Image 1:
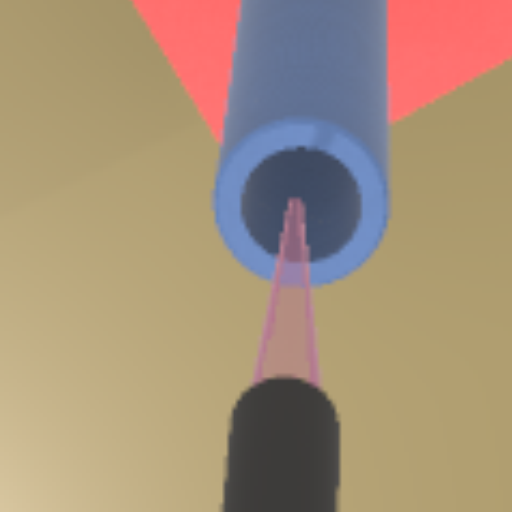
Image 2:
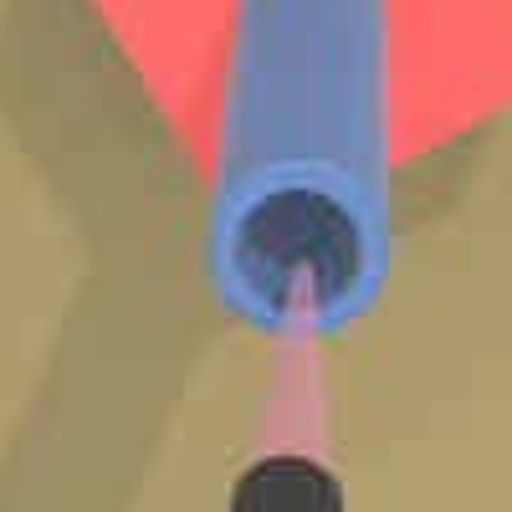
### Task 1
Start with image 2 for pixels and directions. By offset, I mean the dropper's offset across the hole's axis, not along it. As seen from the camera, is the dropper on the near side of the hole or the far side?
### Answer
far
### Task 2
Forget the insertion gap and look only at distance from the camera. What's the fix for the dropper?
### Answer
Move it toward the camera.
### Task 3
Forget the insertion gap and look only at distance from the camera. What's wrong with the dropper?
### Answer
Too far from the camera.
